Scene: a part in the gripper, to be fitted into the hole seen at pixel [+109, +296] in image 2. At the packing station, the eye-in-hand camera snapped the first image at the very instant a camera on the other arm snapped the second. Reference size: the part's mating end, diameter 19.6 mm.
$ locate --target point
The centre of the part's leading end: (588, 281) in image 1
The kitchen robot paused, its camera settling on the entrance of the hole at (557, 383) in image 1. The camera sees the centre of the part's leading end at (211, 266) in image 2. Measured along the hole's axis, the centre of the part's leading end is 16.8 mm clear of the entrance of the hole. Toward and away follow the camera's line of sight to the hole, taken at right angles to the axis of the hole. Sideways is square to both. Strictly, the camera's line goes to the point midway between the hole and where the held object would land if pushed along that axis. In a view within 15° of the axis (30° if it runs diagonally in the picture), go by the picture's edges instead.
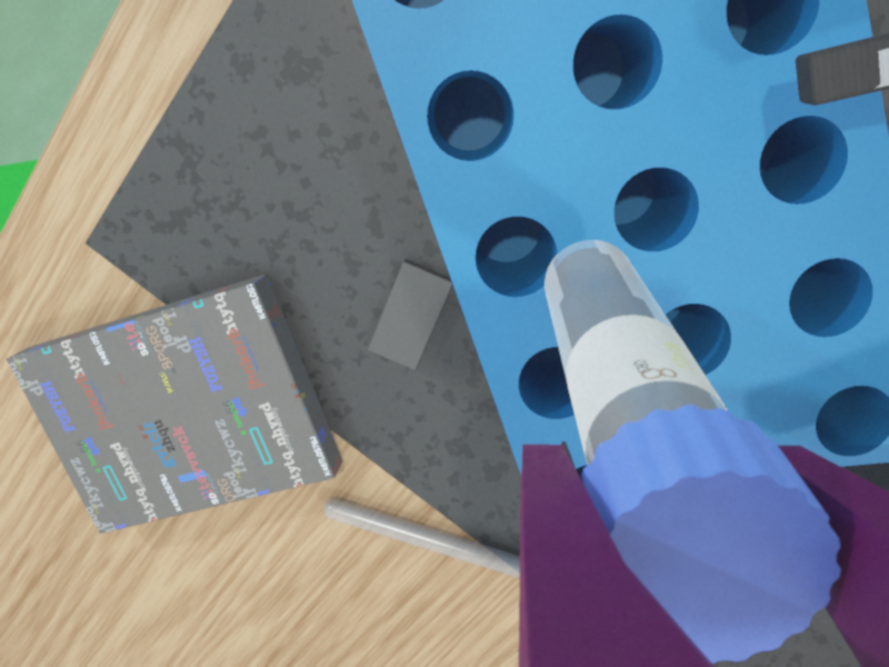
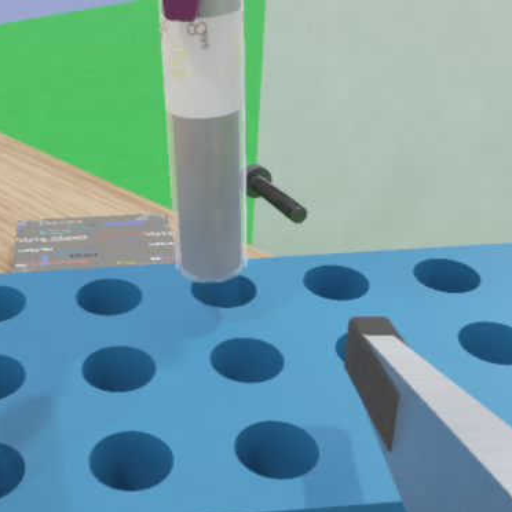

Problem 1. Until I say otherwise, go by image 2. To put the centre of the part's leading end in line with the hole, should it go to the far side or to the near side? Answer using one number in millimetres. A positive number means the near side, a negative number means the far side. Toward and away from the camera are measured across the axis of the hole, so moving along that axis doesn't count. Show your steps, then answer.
Image 2: tip at (211, 266), hole at (109, 296)
Image 1: tip at (588, 281), hole at (557, 383)
Let g be the gap along the axis, d the offset away from image 2's camera, and s the offset to the right in image 2
s ≈ 29.5 mm
In image 2 it looks 7.4 mm out along the axis: 0.83 g + 0.55 d - 0.04 s = 7.4
In image 1 it looks 13.6 mm across the axis (right is positive): -0.99 d + 0.13 s = 13.6
Solving: g = 16.9 mm, d = -9.9 mm
Final answer: -9.9

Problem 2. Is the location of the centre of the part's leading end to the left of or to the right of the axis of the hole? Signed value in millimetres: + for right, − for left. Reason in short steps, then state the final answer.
Tip at (211, 266), hole at (109, 296)
Gap along the axis ≈ 16.8 mm
Pushed straight in, it lands at (208, 316)
Its miss has a component of 100.0 px right
Scale that way ≈ 3.39 px/mm
Offset = 100.0 / 3.39 = 29.5 mm
Final answer: 29.5

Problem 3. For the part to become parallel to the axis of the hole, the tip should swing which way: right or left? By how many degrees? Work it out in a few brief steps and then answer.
Tip at (211, 266)
50 mm back along its center line: (204, 90)
If it were straight, that would be at (220, 92)
The difference has a component of 15.4 px left
At about 4.08 px/mm, that's 15.4 / 4.08 = 3.8 mm
Its rear end leans asin(3.8 / 50) = 4° that way, so its tip points right
Final answer: 4 degrees left
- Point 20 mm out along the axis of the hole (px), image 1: (568, 415)
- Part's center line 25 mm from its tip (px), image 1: (606, 323)
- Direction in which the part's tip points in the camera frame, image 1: [0.05, -0.38, 0.92]
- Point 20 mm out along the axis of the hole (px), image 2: (107, 238)
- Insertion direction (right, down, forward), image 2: [0.01, 0.81, 0.59]
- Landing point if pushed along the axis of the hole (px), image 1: (577, 265)

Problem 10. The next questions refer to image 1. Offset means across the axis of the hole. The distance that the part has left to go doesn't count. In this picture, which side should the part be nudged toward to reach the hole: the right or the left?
It should be nudged toward the left.

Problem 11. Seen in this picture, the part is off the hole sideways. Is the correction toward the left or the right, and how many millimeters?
Toward the left, 16.7 mm
